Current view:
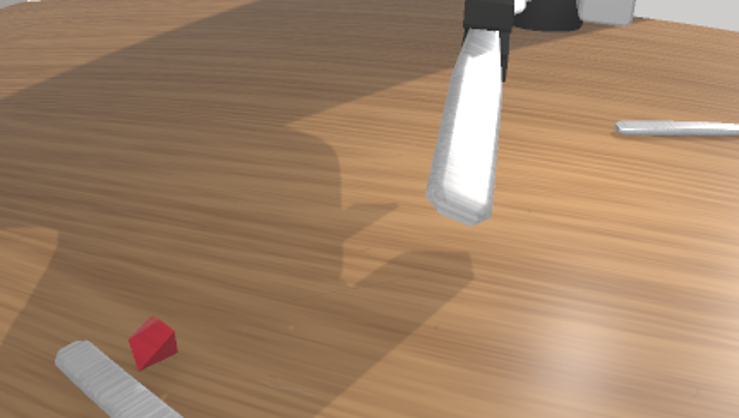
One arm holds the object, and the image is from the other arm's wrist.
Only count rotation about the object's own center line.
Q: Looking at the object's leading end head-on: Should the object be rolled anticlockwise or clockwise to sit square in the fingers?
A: Anticlockwise
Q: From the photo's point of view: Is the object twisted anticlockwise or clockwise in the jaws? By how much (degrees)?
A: 20 degrees clockwise
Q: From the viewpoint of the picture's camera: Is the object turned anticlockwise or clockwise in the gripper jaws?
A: Clockwise
